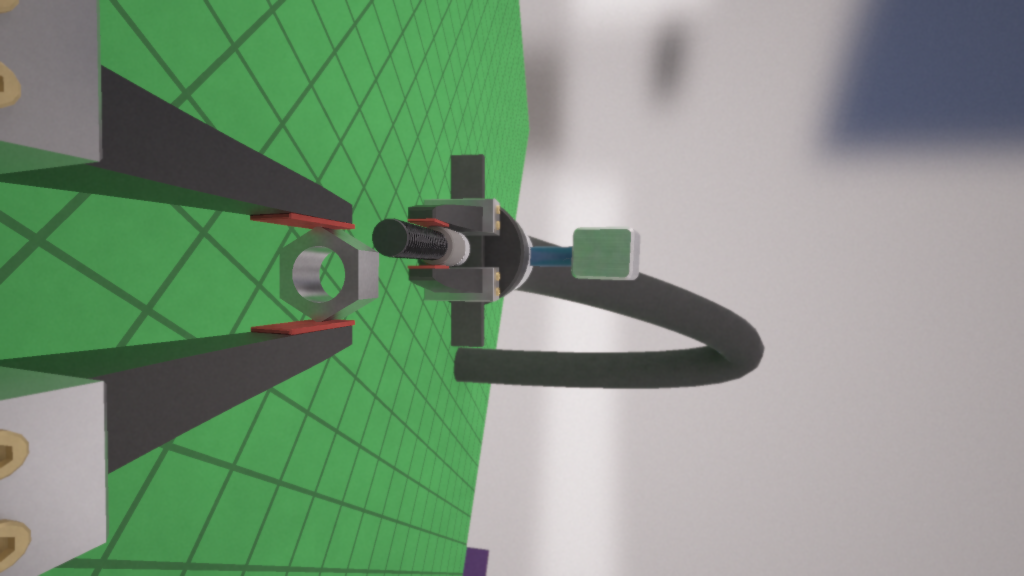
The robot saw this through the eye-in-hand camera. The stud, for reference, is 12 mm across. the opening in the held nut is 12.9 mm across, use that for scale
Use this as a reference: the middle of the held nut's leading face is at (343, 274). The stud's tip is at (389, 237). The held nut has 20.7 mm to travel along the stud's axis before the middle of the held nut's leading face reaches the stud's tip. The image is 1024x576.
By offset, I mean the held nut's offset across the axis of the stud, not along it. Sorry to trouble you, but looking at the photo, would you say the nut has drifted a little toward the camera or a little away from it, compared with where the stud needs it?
away
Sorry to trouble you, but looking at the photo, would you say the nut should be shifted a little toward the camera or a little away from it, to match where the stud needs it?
toward
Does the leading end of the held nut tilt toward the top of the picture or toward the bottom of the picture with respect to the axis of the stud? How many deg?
1 degree down
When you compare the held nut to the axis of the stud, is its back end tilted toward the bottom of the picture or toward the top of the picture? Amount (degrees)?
1 degree up
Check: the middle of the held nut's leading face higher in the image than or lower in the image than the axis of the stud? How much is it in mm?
11 mm lower
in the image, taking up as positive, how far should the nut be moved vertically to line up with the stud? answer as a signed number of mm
+11 mm
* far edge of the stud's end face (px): (371, 236)
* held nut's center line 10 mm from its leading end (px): (318, 274)
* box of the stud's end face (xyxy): [371, 218, 408, 256]
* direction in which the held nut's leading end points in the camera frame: [0.14, -0.03, 0.99]
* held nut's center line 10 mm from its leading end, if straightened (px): (319, 275)
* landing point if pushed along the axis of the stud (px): (379, 273)
